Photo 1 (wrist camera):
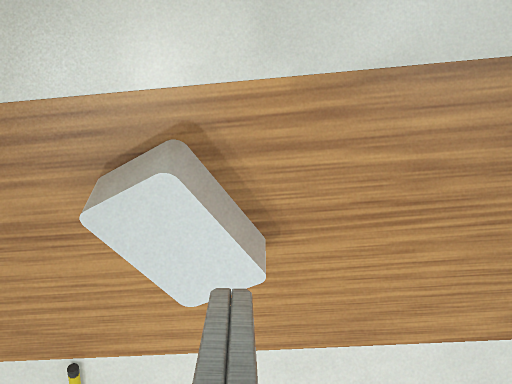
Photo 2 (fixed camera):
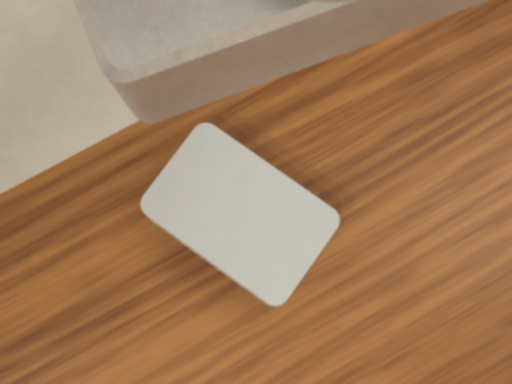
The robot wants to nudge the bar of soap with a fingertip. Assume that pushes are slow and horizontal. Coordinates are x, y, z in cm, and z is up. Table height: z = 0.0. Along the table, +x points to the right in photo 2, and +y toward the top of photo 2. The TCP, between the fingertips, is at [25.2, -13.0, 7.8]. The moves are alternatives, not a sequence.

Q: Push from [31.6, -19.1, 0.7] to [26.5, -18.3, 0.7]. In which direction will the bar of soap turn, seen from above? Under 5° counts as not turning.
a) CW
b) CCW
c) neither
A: c

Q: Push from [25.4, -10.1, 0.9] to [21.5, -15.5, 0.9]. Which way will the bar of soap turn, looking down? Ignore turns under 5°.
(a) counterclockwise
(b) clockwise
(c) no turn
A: a

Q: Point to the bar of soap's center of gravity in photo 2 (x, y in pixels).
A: [240, 215]

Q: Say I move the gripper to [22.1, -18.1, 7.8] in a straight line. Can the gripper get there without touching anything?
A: Yes

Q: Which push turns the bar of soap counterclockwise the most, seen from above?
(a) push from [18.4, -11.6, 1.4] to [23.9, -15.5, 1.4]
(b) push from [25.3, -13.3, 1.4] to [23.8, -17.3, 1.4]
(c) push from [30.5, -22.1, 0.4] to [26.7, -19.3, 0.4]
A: (b)

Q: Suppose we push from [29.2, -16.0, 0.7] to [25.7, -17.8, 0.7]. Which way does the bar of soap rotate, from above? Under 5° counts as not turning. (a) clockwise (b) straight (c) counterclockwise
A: a

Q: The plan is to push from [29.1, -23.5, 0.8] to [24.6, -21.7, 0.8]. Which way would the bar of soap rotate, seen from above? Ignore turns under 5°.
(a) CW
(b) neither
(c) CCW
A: a

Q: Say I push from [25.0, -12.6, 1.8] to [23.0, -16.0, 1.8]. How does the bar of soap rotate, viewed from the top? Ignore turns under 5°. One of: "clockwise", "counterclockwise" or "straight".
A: counterclockwise

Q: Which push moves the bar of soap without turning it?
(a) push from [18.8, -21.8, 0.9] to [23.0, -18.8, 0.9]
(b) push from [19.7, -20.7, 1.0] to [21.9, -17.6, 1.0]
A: (a)

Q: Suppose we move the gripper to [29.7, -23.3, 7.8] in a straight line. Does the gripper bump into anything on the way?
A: No.

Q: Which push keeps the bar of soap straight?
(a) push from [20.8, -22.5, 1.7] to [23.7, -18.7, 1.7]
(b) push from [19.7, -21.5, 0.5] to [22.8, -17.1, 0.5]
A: (a)

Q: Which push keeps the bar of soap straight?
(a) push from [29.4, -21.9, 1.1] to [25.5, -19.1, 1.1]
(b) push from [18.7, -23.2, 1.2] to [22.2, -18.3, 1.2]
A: (a)

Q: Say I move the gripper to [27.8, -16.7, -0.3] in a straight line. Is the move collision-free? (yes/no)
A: no
